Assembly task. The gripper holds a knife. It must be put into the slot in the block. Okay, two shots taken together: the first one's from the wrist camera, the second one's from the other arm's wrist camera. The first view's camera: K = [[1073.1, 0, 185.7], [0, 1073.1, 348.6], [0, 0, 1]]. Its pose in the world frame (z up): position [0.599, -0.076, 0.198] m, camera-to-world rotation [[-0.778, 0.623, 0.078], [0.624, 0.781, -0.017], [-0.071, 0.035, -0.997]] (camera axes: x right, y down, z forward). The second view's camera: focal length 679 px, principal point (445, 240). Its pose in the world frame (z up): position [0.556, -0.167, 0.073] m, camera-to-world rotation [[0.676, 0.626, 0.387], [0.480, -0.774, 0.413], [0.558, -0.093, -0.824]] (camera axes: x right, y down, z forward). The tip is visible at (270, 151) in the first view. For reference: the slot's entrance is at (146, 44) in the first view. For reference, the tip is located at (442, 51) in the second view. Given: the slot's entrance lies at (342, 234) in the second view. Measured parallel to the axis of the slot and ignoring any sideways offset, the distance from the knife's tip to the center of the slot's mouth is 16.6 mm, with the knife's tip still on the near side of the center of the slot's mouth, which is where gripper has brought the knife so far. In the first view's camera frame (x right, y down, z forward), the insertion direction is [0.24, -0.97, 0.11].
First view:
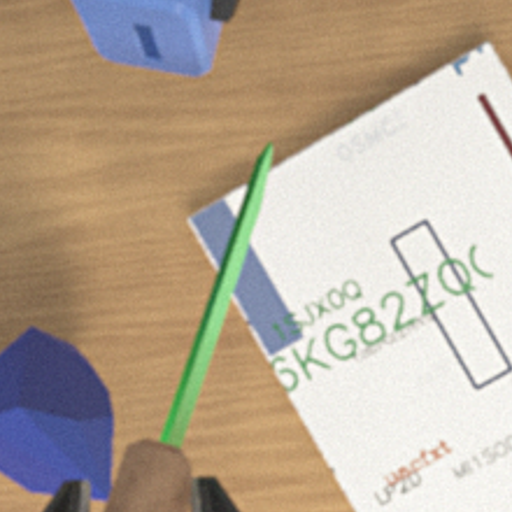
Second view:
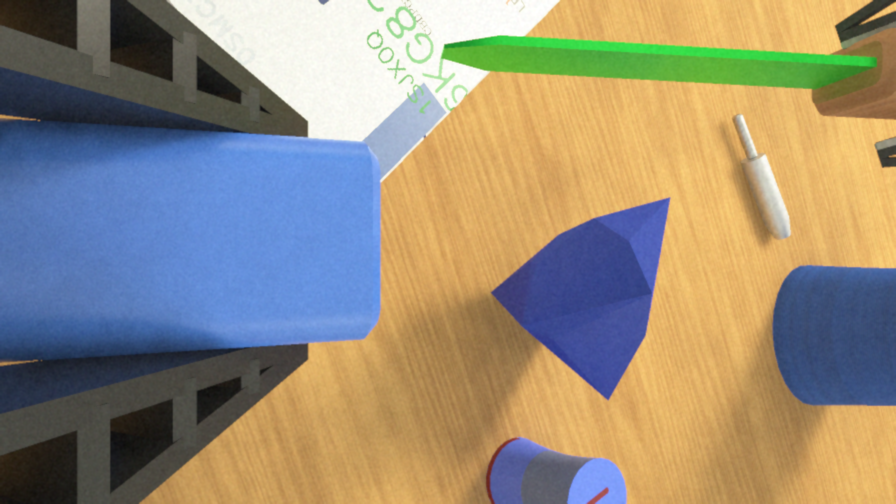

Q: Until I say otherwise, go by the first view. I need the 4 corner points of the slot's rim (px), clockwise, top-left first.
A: (131, 24), (148, 27), (161, 63), (145, 60)
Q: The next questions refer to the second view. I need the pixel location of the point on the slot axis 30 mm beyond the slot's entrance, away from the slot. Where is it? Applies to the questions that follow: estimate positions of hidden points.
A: (516, 234)
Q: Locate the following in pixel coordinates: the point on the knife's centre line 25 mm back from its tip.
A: (595, 60)
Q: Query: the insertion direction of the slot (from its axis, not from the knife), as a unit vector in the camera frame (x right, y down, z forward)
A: [-0.91, 0.00, -0.42]
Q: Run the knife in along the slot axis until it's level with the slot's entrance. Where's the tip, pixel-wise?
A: (340, 38)
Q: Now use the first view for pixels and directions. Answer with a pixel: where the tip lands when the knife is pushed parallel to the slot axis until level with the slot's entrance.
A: (289, 71)
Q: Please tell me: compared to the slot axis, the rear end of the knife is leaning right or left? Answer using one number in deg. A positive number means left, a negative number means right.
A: 6
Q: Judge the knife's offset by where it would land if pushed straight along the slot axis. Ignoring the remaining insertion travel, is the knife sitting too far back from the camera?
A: No.
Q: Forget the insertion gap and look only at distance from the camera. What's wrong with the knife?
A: Too close to the camera.
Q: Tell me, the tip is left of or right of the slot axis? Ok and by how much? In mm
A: 29 mm right
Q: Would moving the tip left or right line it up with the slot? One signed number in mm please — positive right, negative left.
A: -29
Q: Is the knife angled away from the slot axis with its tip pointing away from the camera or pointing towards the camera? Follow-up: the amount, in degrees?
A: 19° away
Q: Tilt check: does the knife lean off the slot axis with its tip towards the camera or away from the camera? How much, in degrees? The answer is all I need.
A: 19° away
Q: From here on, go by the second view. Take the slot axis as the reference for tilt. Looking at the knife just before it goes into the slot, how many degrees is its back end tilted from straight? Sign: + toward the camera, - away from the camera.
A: +20°
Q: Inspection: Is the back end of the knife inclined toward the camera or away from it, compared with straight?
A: The back end is inclined 20° toward the camera.
